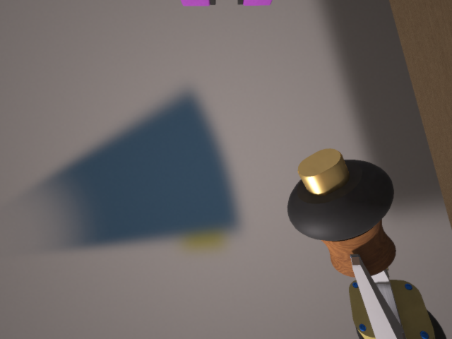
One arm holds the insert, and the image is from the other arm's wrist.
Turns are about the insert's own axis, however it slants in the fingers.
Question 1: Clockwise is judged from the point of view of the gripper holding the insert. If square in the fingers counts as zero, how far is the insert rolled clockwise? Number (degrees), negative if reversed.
25
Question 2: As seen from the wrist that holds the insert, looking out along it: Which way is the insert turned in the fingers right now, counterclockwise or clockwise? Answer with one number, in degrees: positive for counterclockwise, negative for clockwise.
-25
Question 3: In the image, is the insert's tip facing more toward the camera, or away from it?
toward
